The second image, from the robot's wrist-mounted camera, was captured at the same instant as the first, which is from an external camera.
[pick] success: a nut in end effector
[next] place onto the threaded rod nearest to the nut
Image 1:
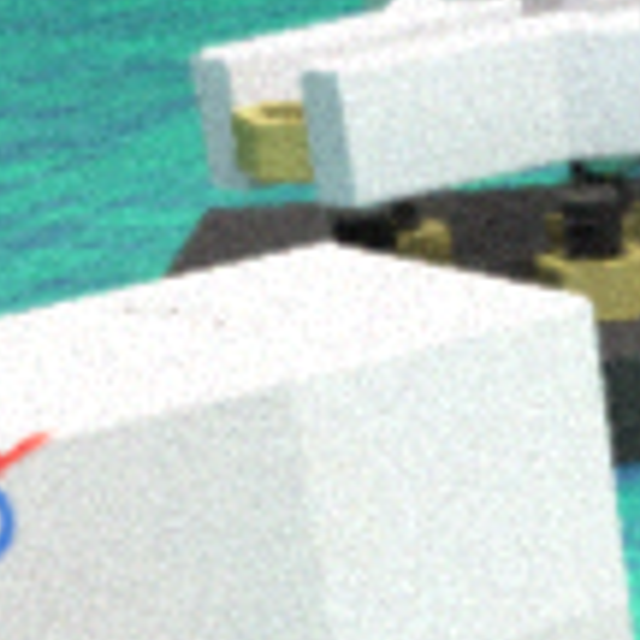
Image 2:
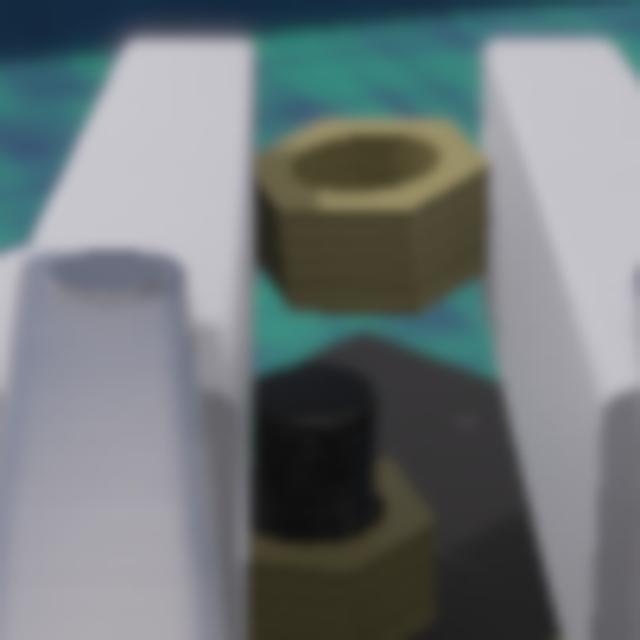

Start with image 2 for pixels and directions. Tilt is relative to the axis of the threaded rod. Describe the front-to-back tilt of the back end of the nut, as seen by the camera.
Leaning toward the camera
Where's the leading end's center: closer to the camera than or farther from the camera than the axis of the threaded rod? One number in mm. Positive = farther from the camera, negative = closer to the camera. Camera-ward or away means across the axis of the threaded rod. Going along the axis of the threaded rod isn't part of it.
5.6
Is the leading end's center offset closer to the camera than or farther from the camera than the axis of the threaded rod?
Farther
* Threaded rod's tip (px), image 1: [361, 209]
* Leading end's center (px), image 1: [297, 171]
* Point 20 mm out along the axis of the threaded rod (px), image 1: [335, 36]
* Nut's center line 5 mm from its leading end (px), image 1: [295, 128]
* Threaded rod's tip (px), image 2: [311, 389]
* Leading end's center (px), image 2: [375, 267]
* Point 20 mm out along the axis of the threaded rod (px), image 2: [313, 55]
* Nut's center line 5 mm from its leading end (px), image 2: [368, 189]
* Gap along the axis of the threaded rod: 5.2 mm
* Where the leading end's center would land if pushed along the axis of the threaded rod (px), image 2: [373, 347]
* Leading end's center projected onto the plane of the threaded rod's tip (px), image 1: [304, 215]
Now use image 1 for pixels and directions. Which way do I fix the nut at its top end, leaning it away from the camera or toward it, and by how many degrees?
Away from the camera, 3°
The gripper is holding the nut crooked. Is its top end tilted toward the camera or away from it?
toward
